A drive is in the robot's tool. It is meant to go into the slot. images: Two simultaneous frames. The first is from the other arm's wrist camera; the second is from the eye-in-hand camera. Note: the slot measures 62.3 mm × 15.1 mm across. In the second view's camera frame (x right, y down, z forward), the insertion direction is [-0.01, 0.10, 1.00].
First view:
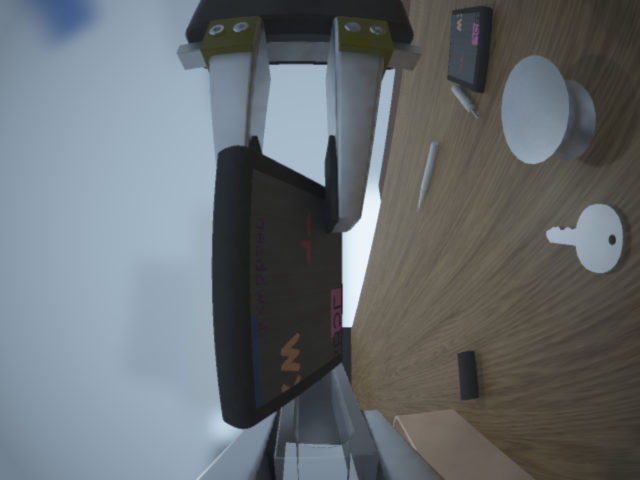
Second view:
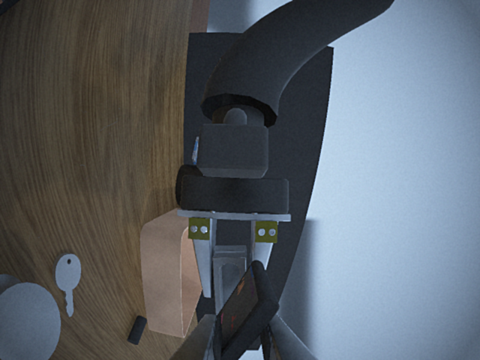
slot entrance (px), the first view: [318, 393]
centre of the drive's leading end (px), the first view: [295, 387]
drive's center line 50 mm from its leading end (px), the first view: [293, 221]
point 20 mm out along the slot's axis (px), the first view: [318, 340]
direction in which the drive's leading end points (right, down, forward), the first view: [0.00, 1.00, -0.08]
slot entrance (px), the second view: [230, 299]
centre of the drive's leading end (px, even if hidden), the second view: [239, 291]
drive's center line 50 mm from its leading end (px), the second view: [240, 329]
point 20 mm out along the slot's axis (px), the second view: [229, 312]
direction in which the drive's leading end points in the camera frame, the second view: [-0.01, 0.10, 1.00]
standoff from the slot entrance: 8.1 mm
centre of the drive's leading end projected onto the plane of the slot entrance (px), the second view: [239, 287]
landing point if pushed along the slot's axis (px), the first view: [296, 409]
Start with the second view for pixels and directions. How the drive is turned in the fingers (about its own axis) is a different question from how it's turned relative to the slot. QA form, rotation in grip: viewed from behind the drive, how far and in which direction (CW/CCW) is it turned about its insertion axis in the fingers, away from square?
30.9° CW
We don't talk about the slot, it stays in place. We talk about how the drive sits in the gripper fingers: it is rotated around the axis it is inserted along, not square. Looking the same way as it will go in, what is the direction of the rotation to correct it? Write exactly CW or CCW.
CCW
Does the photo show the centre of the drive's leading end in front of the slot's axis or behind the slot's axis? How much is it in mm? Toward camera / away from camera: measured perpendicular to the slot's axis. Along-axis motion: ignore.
in front, 11.7 mm
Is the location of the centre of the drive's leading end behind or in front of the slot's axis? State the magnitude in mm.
in front, 11.7 mm
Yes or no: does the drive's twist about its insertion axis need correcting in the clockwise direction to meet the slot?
No
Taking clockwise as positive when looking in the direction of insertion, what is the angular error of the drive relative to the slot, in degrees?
30.9°
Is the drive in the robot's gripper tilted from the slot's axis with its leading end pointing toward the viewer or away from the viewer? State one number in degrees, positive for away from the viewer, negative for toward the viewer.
0.0
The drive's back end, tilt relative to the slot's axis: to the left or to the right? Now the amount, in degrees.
0.0 degrees
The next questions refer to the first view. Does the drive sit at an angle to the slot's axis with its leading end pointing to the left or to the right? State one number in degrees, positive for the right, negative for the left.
0.0
